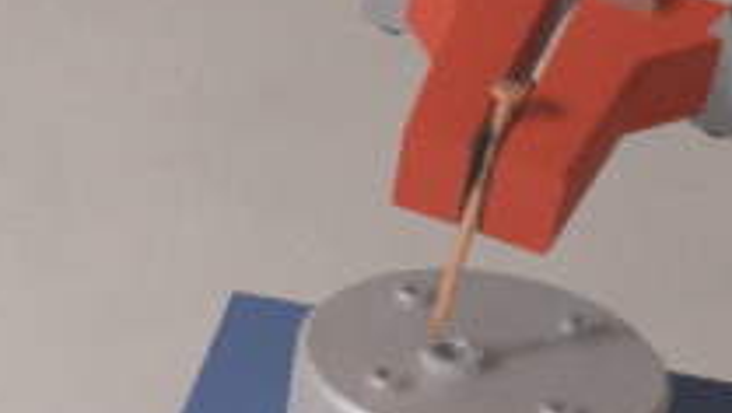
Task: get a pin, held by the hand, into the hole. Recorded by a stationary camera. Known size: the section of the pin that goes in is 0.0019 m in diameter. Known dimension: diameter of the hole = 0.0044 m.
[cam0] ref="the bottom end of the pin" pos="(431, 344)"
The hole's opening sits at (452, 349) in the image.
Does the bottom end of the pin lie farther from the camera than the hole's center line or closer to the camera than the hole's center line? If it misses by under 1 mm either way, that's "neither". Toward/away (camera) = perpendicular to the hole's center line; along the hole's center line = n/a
Closer
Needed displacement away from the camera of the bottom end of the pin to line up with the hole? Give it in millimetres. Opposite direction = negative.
1.6
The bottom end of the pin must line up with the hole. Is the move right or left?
Right
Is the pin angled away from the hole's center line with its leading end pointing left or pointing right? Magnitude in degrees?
Left, 6.9°
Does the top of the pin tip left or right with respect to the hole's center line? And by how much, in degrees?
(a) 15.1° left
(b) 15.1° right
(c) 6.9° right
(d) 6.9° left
c
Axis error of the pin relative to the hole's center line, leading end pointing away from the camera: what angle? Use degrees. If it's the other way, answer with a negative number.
-6.3
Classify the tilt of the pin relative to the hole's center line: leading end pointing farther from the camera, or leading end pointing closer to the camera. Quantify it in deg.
Closer, 6.3°
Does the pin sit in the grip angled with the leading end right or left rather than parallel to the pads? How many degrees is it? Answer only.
0.0°
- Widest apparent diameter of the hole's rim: 36 px
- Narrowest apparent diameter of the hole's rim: 18 px
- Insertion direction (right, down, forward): [-0.02, 0.84, 0.53]
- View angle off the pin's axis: 66.3°
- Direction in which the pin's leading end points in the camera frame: [-0.17, 0.87, 0.46]
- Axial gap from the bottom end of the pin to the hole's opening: 1.2 mm
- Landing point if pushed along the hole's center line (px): (430, 352)
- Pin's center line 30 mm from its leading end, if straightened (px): (466, 130)
